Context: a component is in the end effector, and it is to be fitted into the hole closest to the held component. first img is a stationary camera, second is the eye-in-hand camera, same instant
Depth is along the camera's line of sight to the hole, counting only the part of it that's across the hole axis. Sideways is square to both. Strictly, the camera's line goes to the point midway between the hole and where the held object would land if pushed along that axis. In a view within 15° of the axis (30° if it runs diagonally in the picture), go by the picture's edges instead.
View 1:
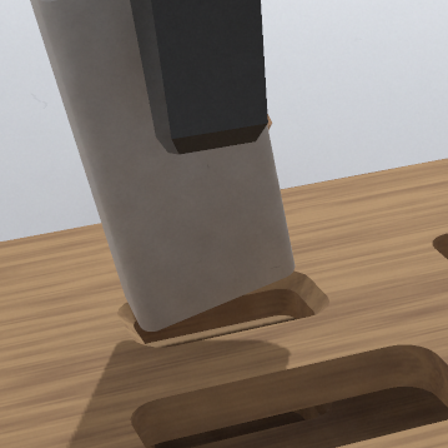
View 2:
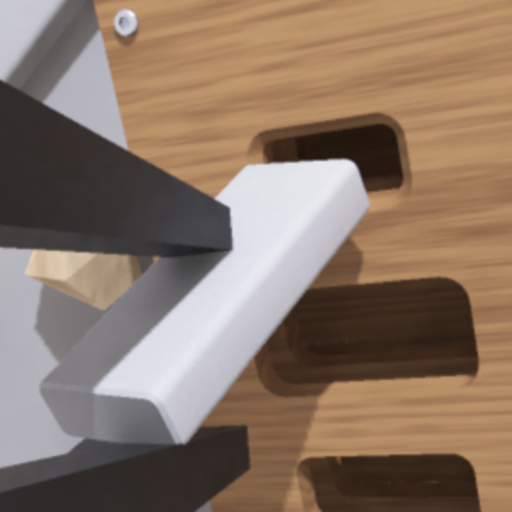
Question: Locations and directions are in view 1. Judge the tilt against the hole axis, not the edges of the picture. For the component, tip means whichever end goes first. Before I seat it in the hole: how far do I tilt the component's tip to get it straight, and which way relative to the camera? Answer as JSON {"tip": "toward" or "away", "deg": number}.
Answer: {"tip": "toward", "deg": 22.3}
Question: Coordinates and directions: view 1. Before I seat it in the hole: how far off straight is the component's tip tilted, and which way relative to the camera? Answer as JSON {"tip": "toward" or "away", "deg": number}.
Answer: {"tip": "away", "deg": 22.3}
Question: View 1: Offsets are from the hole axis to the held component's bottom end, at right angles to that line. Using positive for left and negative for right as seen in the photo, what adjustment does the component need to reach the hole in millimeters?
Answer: -1.6 mm
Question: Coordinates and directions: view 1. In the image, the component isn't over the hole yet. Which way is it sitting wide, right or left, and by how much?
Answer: Left, 1.6 mm
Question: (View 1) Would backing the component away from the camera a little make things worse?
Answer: No
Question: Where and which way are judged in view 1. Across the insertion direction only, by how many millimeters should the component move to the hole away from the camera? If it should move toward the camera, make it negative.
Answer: +2.2 mm
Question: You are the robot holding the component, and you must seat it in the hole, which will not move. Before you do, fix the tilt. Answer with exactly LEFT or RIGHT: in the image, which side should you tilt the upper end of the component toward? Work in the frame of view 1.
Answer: RIGHT
